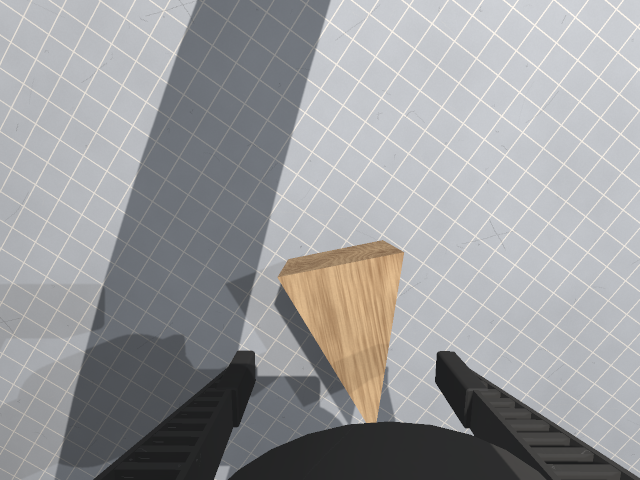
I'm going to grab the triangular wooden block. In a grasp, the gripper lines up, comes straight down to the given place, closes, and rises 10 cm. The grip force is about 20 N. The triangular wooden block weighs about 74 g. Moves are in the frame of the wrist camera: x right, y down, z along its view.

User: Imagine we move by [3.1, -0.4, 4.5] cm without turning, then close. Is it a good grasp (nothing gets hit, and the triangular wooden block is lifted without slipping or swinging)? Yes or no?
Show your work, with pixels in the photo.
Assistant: Open fingertips: [328, 322] and [456, 322]
Their height above the table: 2.0 cm
Way in: a finger hits the triangular wooden block at [325, 355].
Answer: No

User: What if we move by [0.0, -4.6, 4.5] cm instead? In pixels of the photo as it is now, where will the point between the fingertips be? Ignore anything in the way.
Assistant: [337, 249]

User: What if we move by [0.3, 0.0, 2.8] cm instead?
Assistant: [345, 340]

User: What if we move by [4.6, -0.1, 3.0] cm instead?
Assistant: [426, 336]
